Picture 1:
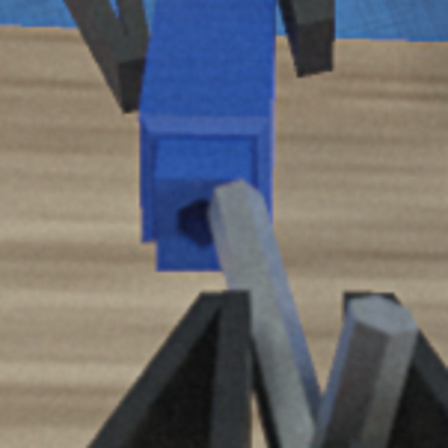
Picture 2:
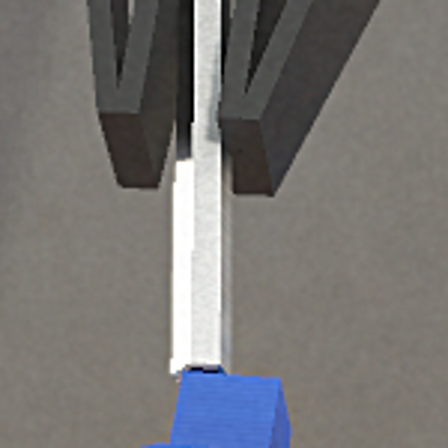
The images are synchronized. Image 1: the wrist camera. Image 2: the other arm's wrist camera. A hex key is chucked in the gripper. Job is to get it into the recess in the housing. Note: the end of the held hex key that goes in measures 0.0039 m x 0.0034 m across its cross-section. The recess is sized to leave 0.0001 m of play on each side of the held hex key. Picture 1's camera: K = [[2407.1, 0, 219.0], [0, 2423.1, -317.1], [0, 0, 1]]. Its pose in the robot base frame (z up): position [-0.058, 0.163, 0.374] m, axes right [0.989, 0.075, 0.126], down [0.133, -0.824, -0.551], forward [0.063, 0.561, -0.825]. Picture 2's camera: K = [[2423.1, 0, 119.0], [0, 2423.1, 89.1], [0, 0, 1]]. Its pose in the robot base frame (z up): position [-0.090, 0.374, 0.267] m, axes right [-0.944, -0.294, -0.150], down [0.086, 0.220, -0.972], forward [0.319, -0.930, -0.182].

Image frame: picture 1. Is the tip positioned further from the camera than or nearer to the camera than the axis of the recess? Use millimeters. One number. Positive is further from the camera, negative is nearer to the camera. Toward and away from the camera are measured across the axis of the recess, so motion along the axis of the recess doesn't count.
-2

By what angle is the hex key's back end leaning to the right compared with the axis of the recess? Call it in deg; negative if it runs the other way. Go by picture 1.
8.9

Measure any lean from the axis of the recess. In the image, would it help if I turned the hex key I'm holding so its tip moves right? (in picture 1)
Yes

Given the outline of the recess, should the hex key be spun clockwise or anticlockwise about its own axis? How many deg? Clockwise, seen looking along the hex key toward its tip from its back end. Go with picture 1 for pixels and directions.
Anticlockwise, 13.9°

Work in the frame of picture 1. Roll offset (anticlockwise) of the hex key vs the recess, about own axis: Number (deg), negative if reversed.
-13.9

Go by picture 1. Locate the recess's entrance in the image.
[202, 225]

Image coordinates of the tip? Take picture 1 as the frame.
[235, 203]

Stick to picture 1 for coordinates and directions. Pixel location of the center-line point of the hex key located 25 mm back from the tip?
[290, 404]

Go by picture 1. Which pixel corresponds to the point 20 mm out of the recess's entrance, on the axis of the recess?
[189, 381]

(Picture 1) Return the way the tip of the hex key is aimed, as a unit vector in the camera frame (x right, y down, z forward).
[-0.12, -0.27, 0.96]

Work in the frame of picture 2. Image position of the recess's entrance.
[238, 401]

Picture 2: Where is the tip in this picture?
[201, 379]

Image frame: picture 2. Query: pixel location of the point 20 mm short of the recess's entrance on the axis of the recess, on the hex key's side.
[280, 157]

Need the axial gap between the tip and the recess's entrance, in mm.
0 mm

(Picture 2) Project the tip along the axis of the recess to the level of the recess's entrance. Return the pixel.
[200, 384]

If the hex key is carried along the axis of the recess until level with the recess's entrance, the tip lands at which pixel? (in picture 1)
[235, 200]

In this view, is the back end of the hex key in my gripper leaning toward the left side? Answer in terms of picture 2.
Yes

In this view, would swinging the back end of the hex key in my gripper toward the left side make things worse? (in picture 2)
Yes

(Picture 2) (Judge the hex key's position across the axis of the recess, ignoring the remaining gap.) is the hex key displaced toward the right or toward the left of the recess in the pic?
toward the left
